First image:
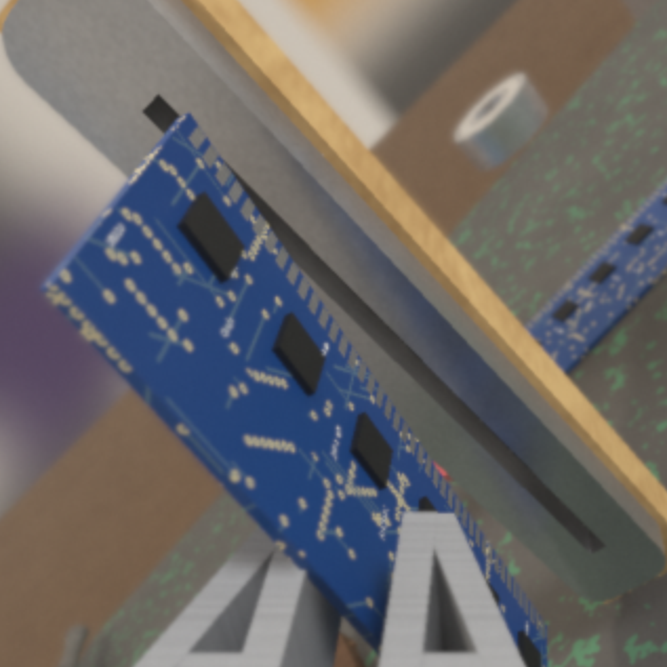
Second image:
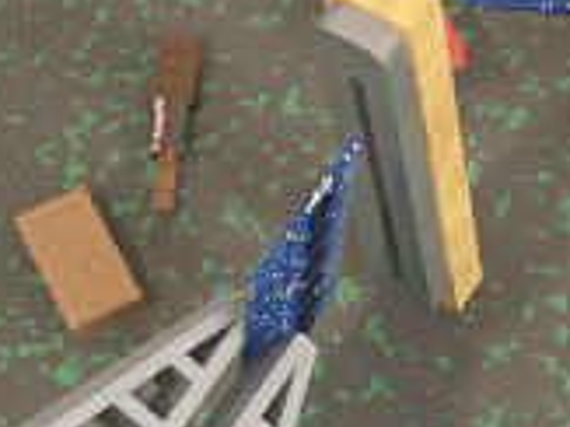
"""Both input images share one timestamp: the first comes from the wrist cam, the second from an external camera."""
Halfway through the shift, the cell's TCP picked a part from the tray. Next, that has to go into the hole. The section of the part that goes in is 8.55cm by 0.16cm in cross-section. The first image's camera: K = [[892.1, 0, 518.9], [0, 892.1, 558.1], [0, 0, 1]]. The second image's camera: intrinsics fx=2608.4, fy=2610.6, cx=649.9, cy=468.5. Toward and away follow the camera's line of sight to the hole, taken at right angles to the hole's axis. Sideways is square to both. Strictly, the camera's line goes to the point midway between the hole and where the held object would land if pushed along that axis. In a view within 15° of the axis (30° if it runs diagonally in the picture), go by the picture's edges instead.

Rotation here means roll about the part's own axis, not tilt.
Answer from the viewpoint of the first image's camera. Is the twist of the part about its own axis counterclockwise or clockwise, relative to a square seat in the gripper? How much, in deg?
Counterclockwise, 26 degrees
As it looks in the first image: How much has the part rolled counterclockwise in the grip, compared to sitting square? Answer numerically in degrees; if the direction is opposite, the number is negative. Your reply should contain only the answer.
26
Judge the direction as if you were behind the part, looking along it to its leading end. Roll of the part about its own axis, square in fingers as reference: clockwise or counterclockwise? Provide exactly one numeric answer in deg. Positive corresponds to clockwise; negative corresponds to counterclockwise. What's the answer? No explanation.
-26
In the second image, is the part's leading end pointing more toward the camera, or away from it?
Away
